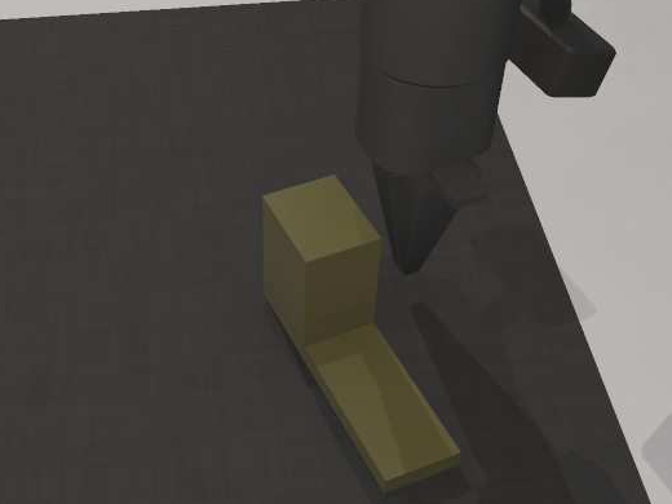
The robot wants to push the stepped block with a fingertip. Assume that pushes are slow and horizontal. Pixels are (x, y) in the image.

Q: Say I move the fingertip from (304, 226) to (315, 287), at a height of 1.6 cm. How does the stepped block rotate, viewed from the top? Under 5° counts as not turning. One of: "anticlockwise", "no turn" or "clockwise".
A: no turn
